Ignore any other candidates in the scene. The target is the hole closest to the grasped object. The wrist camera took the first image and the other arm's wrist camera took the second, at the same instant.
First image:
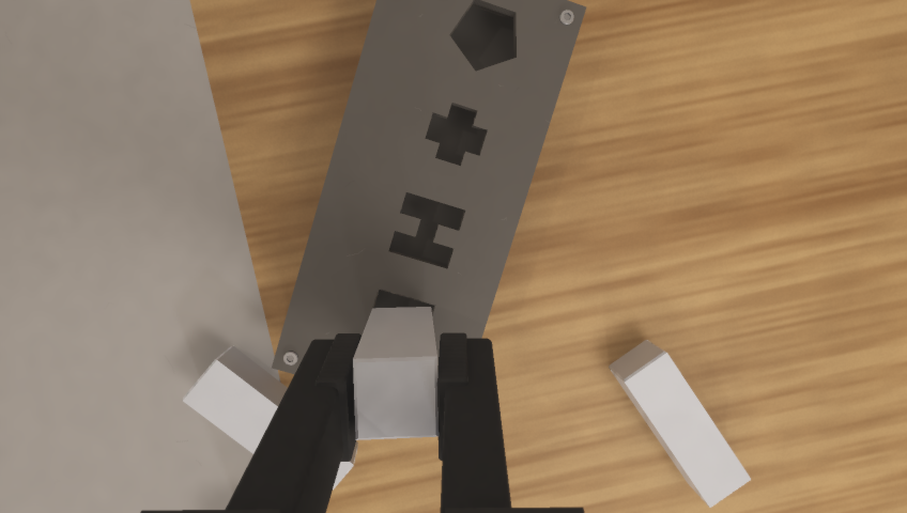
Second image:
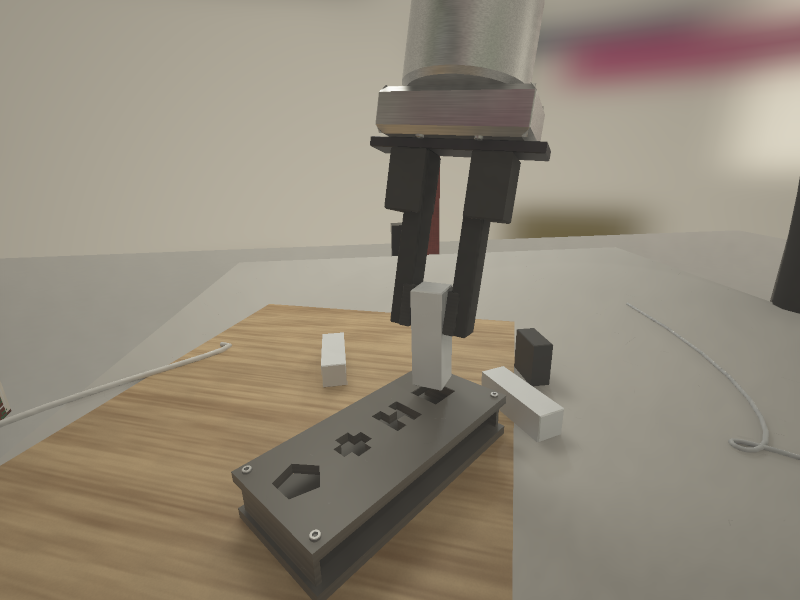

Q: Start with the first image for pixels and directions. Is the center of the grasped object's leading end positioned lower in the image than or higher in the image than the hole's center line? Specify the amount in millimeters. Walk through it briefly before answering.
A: Tip at (402, 335), hole at (398, 324)
Gap along the axis ≈ 6.5 mm
Pushed straight in, it lands at (403, 331)
Its miss has a component of 6.5 px down in the image
Scale that way ≈ 2.82 px/mm
Offset = 6.5 / 2.82 = 2.3 mm
So: Lower, 2.3 mm
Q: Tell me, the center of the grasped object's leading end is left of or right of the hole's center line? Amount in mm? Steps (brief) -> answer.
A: Tip at (402, 335), hole at (398, 324)
Gap along the axis ≈ 6.5 mm
Pushed straight in, it lands at (403, 331)
Its miss has a component of 4.4 px right
Scale that way ≈ 2.89 px/mm
Offset = 4.4 / 2.89 = 1.5 mm
So: Right, 1.5 mm
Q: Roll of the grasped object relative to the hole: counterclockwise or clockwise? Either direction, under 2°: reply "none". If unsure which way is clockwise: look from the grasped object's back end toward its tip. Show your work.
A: Across its tip, its midline runs from (375, 336) to (429, 334)
Matched to the hole, that would run from (376, 328) to (428, 342)
So it's rolled about 18° counterclockwise
So: Counterclockwise
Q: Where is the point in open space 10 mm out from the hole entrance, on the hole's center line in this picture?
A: (397, 331)
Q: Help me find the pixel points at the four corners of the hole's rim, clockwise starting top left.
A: (379, 289), (434, 305), (417, 359), (362, 343)
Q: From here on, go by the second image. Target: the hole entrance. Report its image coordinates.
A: (433, 391)
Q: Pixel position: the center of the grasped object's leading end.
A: (432, 380)
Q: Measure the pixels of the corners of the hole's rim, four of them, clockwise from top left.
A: (411, 392), (430, 380), (454, 390), (435, 404)
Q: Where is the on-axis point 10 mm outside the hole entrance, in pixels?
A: (433, 378)
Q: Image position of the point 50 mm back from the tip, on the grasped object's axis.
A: (431, 308)
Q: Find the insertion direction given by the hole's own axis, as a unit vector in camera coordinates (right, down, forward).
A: [0.02, 0.95, 0.32]
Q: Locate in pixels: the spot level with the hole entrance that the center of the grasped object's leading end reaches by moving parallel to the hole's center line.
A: (432, 389)
